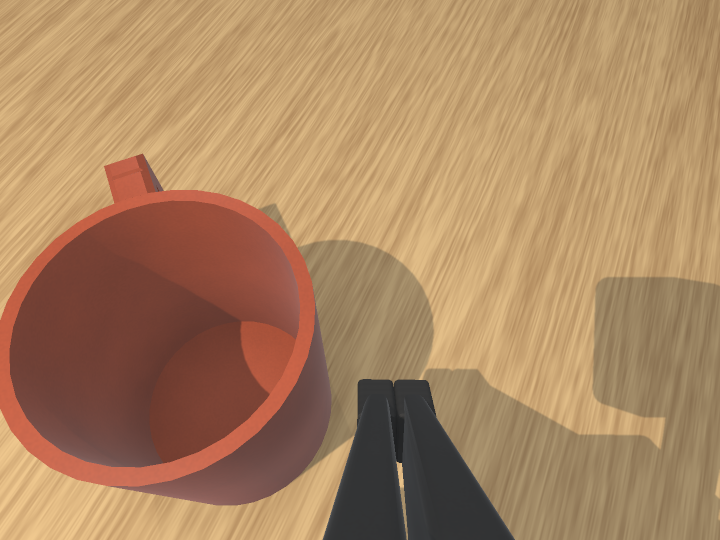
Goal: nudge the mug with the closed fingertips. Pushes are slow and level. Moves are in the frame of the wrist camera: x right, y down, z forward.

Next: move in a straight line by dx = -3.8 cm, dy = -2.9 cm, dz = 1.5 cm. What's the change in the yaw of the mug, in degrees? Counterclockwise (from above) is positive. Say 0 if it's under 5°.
22
